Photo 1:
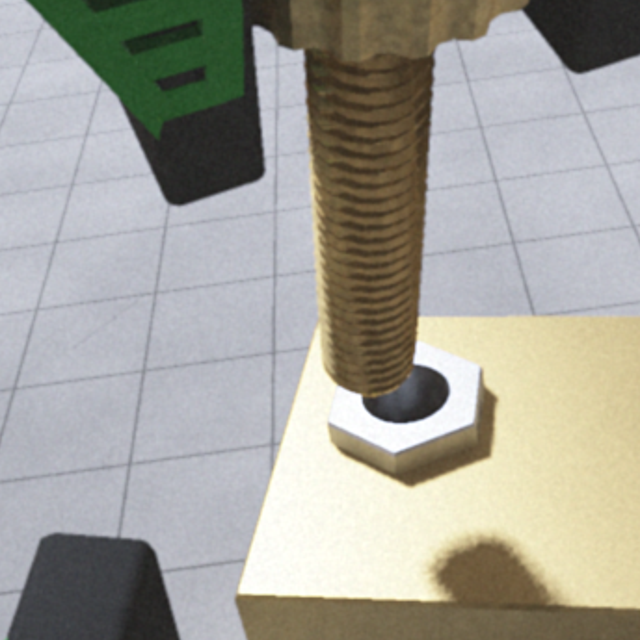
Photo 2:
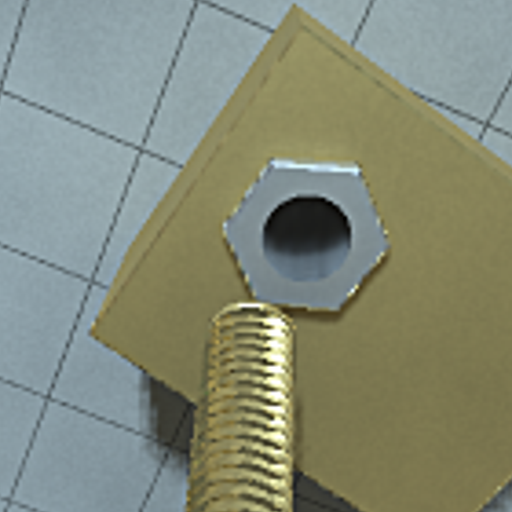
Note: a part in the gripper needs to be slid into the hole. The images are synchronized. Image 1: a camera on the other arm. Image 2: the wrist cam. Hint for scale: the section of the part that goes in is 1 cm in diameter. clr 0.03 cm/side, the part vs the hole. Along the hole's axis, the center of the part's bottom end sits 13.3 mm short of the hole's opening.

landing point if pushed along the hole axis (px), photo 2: [252, 293]
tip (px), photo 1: [368, 357]
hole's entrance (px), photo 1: [405, 393]
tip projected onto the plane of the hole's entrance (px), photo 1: [384, 449]
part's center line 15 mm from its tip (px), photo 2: [243, 434]
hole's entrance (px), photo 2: [306, 239]

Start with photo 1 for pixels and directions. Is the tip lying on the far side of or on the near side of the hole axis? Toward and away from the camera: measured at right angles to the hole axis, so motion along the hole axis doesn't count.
near side

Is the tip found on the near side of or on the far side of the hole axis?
near side
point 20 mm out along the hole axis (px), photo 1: [384, 253]
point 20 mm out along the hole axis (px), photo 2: [313, 295]

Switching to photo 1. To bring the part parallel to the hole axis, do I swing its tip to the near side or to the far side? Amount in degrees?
19° to the near side

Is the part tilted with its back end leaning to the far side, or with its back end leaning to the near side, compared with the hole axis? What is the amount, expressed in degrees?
19° to the near side
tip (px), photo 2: [251, 334]

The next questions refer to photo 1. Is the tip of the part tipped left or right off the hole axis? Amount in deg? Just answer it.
5° left

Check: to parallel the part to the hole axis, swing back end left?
yes
